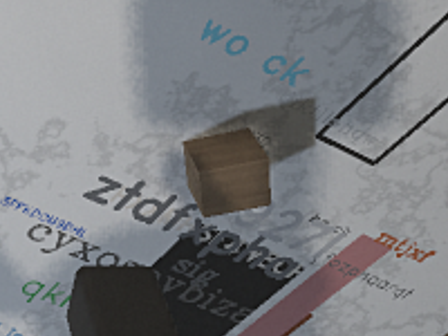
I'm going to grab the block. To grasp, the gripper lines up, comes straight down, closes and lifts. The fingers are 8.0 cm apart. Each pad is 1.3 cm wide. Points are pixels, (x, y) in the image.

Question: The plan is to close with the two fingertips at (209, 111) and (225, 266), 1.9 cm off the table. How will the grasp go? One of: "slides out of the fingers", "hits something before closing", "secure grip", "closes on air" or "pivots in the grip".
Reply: closes on air
